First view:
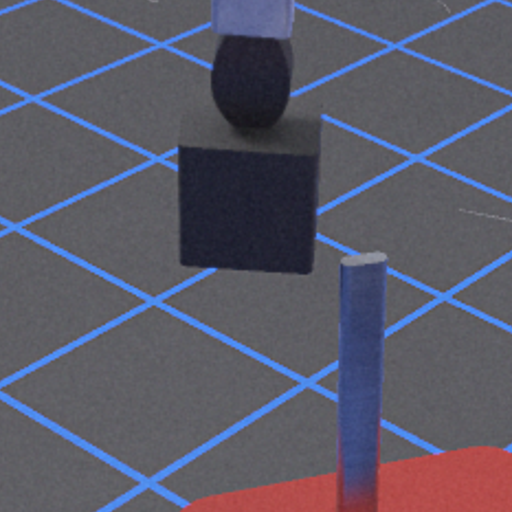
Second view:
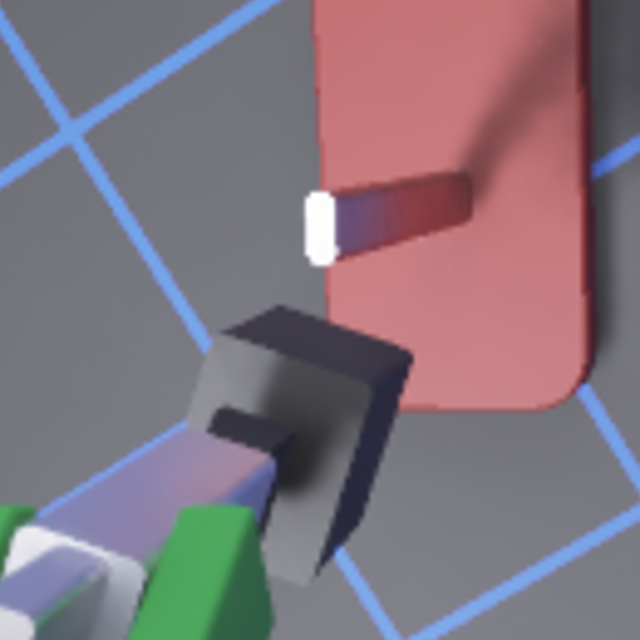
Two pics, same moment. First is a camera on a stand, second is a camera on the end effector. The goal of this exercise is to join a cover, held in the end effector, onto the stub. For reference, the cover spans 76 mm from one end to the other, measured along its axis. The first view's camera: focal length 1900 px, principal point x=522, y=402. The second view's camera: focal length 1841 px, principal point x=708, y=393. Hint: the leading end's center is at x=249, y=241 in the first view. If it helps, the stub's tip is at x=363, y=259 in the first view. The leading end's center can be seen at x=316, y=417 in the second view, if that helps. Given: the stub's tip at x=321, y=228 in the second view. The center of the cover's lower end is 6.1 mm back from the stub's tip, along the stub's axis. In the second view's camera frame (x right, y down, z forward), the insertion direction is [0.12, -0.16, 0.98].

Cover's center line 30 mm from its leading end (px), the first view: x=252, y=51
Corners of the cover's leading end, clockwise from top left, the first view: x=189, y=207, x=317, y=216, x=312, y=276, x=178, y=267
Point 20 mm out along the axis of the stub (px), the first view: x=367, y=133
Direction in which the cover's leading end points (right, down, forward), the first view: [-0.11, 0.74, 0.66]
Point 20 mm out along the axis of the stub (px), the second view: x=242, y=247
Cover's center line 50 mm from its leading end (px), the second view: x=142, y=556
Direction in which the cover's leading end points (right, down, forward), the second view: [0.02, -0.17, 0.99]
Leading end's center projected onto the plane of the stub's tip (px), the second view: x=337, y=406
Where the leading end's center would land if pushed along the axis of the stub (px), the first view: x=250, y=279

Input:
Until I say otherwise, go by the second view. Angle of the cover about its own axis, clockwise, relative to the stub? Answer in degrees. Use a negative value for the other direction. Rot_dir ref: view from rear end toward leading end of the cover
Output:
20

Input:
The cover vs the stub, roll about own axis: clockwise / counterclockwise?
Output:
Clockwise

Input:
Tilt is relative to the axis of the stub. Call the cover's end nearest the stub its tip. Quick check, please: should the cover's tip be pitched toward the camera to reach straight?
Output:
Yes

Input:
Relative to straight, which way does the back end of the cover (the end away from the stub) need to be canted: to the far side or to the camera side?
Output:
Far side

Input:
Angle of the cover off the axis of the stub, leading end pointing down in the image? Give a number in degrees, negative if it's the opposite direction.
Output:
-2

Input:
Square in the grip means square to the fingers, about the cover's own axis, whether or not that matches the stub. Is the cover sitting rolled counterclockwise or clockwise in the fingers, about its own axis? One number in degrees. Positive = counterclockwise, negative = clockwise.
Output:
-19

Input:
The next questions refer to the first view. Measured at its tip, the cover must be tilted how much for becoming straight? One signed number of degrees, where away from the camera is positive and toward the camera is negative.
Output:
-6°

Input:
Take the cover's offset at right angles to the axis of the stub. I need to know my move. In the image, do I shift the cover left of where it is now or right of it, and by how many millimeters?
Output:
Right of it, 15.8 mm

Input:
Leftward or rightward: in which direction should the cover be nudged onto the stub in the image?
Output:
Rightward
